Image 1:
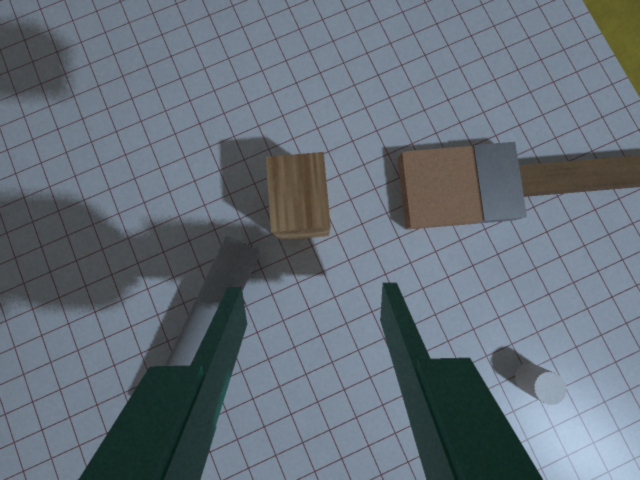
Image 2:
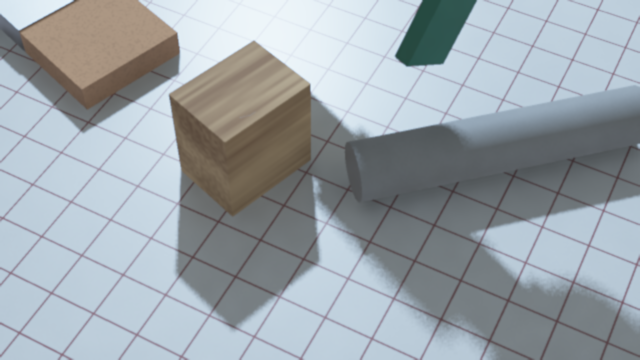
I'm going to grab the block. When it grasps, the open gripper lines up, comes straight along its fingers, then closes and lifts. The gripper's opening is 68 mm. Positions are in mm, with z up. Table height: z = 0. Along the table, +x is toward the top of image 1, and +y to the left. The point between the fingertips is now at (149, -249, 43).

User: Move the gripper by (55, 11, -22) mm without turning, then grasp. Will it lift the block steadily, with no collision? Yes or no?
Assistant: Yes

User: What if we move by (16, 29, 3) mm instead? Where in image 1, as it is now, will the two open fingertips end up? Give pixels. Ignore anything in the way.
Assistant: (185, 273) and (322, 269)

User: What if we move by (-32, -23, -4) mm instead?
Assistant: (291, 369) and (426, 365)
